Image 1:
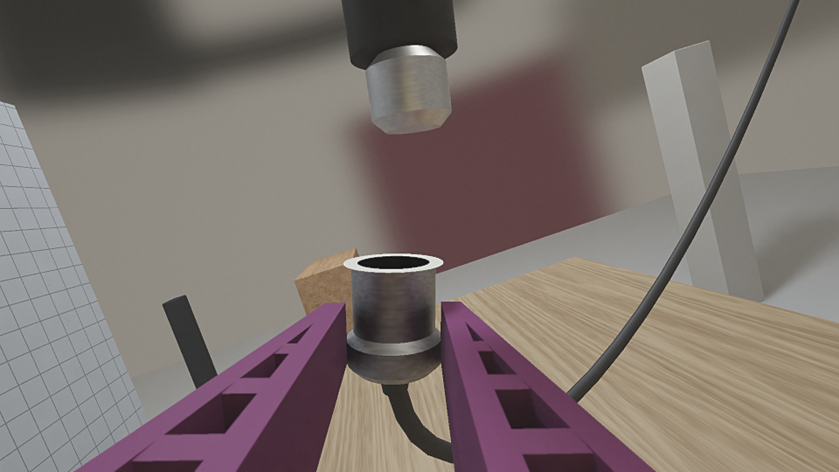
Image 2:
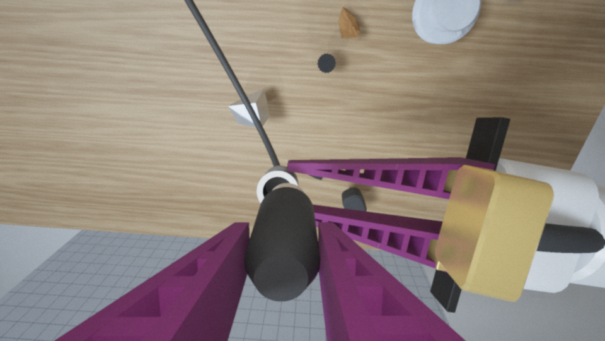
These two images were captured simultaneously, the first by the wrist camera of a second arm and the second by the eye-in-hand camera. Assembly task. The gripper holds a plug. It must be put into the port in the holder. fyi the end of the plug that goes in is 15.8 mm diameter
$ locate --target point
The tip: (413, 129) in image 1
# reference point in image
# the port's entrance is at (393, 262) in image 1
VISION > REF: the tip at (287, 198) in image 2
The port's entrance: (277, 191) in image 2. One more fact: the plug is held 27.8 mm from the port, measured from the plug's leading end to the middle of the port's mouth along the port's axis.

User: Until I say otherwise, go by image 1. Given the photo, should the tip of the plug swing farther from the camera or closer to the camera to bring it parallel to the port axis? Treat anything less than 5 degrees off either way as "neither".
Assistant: neither
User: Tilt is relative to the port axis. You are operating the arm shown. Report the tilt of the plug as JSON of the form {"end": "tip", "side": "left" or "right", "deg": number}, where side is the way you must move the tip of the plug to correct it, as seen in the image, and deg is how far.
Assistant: {"end": "tip", "side": "left", "deg": 7}
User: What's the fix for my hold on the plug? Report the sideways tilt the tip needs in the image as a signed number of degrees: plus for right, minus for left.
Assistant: -7°
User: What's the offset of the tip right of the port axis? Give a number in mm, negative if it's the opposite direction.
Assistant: +4.4
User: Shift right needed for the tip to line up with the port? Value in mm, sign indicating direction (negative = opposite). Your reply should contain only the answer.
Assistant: -4.4
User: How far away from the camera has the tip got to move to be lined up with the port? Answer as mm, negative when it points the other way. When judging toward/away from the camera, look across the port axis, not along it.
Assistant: +5.7
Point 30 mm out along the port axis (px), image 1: (392, 122)
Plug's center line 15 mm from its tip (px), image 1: (403, 50)
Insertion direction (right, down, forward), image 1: [0.00, 0.99, 0.12]
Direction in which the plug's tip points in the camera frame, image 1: [0.13, 0.98, 0.15]
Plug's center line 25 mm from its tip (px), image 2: (285, 226)
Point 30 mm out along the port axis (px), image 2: (272, 208)
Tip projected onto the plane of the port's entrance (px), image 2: (289, 185)
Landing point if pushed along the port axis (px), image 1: (414, 267)
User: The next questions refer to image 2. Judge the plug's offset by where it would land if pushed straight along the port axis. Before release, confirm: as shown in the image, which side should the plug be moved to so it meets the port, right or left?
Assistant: Left
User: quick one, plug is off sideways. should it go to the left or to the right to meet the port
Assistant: to the left
